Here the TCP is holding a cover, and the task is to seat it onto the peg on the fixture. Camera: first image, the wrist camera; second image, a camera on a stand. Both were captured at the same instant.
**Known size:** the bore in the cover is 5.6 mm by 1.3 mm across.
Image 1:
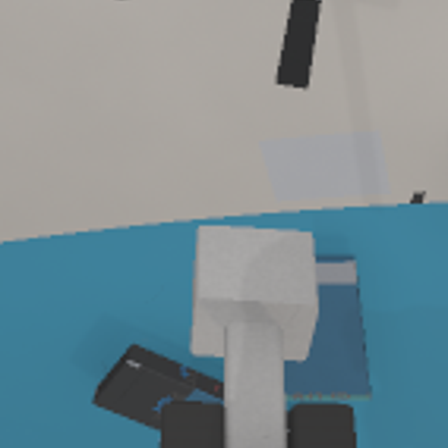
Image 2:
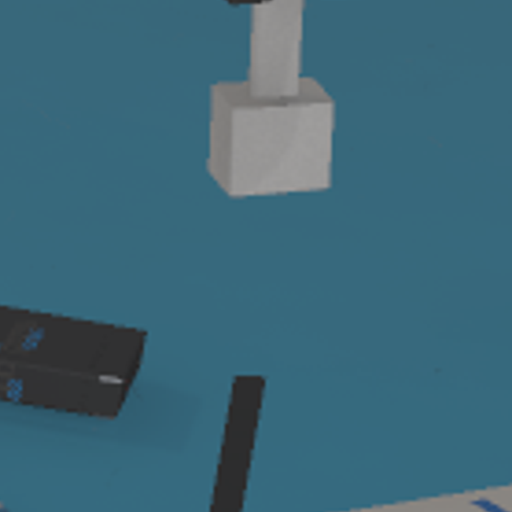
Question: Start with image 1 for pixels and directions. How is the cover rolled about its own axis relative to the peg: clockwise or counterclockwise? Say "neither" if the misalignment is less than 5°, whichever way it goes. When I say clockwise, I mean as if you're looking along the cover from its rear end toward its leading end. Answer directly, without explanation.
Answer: neither
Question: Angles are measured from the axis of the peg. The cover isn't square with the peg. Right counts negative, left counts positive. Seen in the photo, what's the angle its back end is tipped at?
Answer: -8°
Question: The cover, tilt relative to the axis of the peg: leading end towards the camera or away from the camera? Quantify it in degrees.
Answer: Away, 2°
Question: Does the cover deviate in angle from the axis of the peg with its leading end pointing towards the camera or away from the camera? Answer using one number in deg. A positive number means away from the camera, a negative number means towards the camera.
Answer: +2
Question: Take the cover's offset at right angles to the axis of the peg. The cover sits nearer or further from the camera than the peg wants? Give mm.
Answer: Further, 11.5 mm.
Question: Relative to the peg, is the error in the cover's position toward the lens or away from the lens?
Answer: Away from the lens
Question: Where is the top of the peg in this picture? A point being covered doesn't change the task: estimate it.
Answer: [291, 84]
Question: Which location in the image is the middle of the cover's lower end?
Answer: [251, 256]
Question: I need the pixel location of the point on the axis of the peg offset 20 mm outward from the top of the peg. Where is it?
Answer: [278, 163]
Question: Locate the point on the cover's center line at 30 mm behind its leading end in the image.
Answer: [255, 424]
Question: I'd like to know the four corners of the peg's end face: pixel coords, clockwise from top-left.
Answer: [276, 79], [308, 84], [307, 89], [275, 83]
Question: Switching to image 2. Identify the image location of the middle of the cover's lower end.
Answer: [268, 180]
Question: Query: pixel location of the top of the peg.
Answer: [250, 377]
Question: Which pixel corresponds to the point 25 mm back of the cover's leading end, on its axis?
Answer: [276, 28]
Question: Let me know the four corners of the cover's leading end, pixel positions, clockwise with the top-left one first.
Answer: [206, 171], [306, 162], [330, 189], [229, 198]
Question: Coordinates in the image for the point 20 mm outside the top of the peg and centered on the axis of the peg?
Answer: [272, 254]
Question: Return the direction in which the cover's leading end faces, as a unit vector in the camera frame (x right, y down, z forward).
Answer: [-0.09, 0.97, 0.22]
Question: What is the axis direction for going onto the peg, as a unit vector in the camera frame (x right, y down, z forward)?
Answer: [-0.19, 0.97, 0.12]
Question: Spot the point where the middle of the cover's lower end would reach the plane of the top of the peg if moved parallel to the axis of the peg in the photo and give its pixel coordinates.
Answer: [237, 351]
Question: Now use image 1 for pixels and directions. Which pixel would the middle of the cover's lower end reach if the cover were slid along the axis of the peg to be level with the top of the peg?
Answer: [273, 136]
